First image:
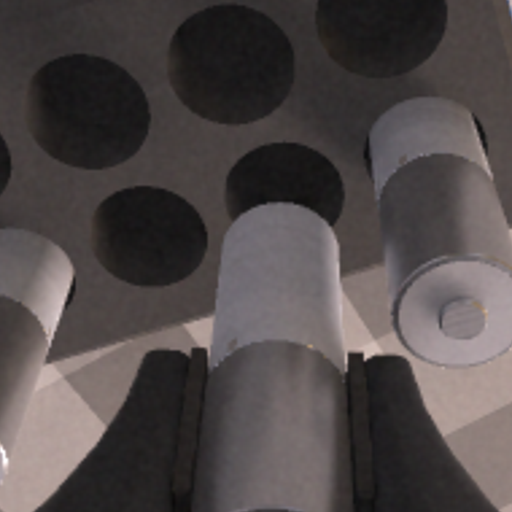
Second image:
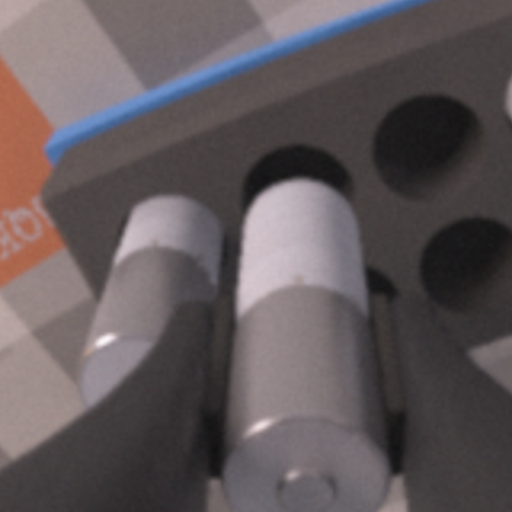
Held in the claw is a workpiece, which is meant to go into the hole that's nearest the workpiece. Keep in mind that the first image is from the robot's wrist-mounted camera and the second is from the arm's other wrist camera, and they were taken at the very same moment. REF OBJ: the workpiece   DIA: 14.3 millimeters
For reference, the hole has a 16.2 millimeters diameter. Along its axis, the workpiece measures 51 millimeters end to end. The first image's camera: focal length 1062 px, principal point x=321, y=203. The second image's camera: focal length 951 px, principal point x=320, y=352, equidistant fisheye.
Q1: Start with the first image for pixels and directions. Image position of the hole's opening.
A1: x=284, y=196
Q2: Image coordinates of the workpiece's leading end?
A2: x=280, y=251
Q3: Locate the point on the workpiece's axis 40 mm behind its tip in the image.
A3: x=273, y=484
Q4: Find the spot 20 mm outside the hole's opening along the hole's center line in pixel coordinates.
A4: x=281, y=279
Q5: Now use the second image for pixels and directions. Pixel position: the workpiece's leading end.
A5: x=301, y=231
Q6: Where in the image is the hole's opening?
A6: x=298, y=198
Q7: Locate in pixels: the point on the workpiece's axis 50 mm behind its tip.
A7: x=306, y=485
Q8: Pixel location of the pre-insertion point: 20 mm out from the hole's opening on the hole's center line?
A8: x=299, y=262
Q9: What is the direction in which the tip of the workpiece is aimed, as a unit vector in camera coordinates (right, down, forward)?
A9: [-0.03, -0.53, 0.85]
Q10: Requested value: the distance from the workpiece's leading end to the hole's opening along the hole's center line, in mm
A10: 13 mm
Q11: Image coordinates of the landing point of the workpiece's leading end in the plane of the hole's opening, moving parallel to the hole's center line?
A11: x=300, y=193
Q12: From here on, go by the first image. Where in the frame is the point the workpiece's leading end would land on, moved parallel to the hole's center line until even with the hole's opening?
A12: x=282, y=201
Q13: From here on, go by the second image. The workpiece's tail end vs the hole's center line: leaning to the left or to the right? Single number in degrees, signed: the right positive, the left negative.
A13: 0
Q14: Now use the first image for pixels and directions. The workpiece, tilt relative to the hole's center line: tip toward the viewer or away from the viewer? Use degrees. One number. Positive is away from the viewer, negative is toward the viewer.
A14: 0
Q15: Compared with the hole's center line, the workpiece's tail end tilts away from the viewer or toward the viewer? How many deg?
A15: 0°
